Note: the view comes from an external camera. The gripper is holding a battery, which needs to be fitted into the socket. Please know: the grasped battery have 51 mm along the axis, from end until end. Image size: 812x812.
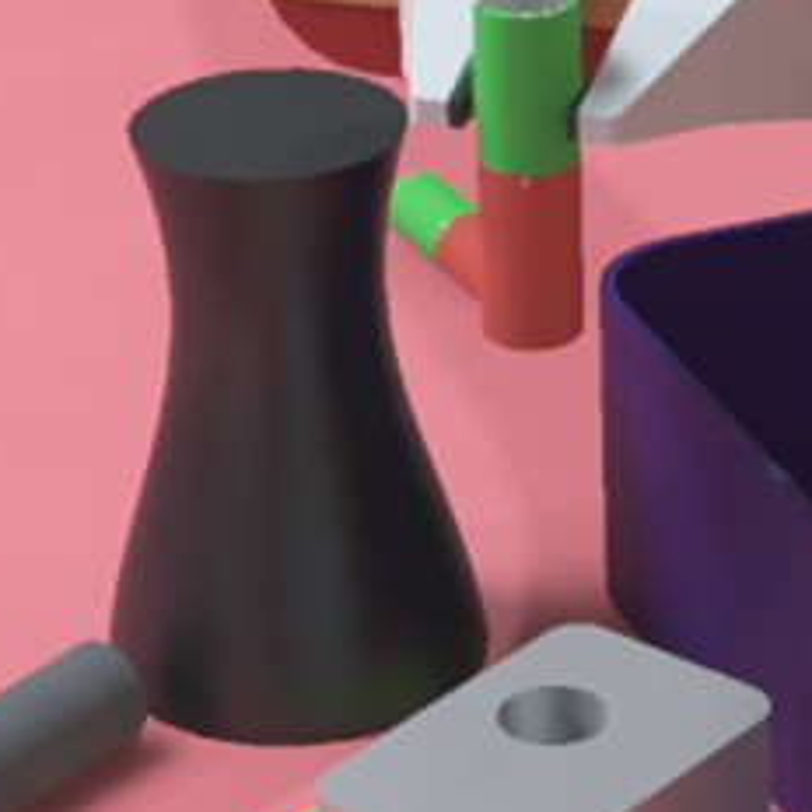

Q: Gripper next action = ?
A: Shift the battery 1.3 mm right and 2.3 mm to the far side. Then slide it straight in.
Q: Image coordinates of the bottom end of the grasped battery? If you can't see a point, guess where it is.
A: x=533, y=330
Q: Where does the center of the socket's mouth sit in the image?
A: x=553, y=715
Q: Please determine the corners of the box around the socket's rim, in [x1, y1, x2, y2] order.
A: [496, 685, 610, 745]
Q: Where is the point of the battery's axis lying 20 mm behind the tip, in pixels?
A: x=529, y=199
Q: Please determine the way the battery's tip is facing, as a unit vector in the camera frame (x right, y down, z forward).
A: [0.05, 0.90, 0.43]
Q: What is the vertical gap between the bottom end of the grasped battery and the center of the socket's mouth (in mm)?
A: 63.6
